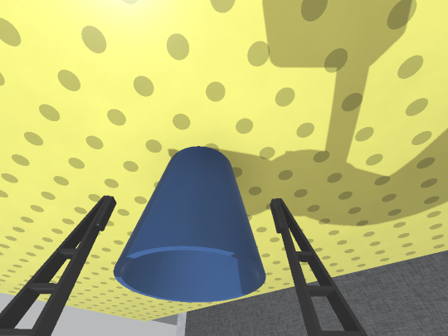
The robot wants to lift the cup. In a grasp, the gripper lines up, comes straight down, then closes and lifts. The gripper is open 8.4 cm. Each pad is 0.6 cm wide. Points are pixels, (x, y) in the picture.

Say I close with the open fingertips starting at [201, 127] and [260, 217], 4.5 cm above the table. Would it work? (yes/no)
no
